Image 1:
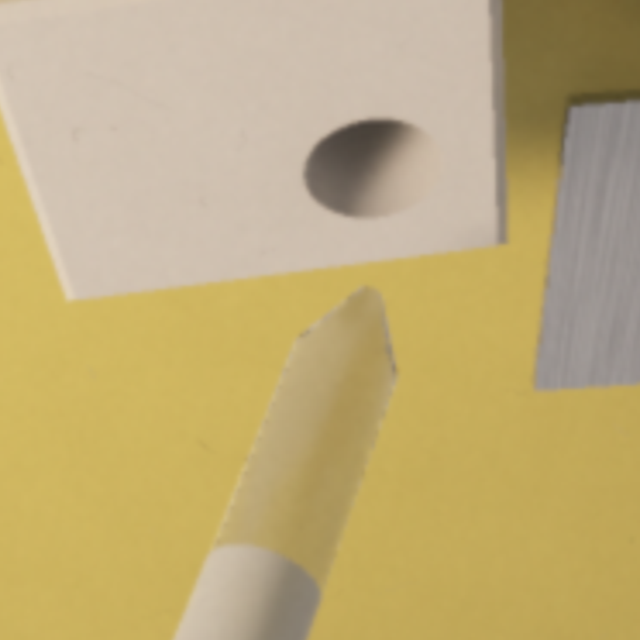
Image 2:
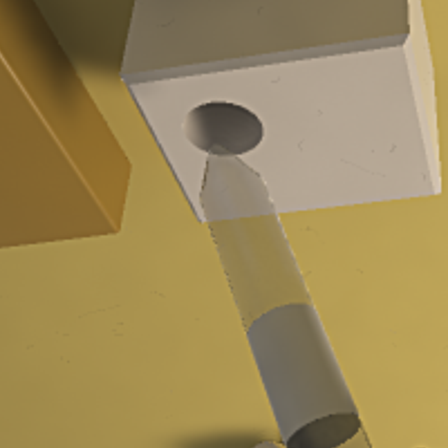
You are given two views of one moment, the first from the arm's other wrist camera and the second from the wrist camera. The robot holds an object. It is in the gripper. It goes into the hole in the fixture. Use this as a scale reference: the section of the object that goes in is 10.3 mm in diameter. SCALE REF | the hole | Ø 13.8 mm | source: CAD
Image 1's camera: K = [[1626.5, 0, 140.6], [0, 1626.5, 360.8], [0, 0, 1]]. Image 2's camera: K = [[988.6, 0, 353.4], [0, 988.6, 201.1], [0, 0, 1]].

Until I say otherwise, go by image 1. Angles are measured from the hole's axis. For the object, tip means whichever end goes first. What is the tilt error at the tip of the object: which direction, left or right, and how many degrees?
Right, 20°
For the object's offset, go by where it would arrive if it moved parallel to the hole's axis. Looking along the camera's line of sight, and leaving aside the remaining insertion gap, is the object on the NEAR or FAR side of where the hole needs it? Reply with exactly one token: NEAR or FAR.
FAR
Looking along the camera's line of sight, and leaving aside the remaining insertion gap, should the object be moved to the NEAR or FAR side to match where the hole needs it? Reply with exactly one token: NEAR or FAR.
NEAR
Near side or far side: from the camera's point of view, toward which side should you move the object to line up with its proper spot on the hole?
Near side
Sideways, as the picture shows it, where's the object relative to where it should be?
Too far left
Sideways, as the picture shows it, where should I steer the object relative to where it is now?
Further right
